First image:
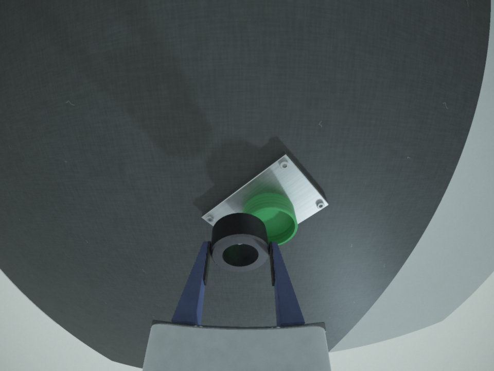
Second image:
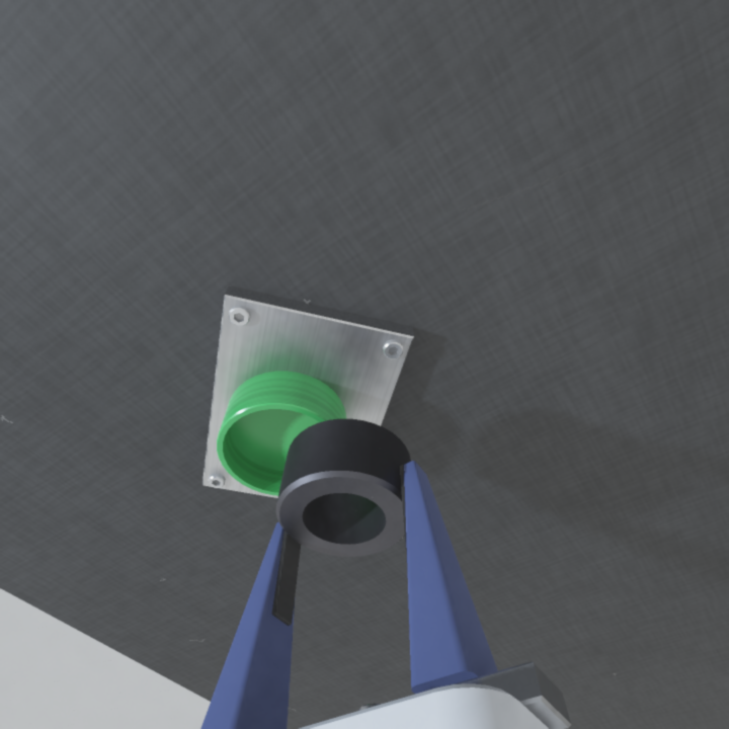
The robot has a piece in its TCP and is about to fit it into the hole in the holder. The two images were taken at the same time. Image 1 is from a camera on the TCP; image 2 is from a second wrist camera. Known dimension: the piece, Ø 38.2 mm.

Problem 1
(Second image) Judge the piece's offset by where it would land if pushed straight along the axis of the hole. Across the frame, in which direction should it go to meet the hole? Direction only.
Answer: left

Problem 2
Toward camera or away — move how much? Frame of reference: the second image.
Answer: 9.7 mm away from the camera.

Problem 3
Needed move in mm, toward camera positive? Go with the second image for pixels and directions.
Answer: -9.7 mm

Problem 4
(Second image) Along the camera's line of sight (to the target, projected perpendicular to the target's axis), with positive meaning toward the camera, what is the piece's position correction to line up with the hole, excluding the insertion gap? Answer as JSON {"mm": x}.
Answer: {"mm": -9.7}

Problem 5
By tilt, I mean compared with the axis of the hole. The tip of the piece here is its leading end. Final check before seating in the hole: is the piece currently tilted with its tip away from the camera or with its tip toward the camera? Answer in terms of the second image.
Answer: It is tilted with its tip 3° toward the camera.

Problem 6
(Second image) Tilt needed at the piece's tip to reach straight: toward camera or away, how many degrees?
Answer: Away, 3°

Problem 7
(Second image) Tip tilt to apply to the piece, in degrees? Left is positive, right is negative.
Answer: +2°

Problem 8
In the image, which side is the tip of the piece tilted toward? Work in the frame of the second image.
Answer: Right

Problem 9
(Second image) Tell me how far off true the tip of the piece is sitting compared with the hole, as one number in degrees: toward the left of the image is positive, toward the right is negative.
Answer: -2°
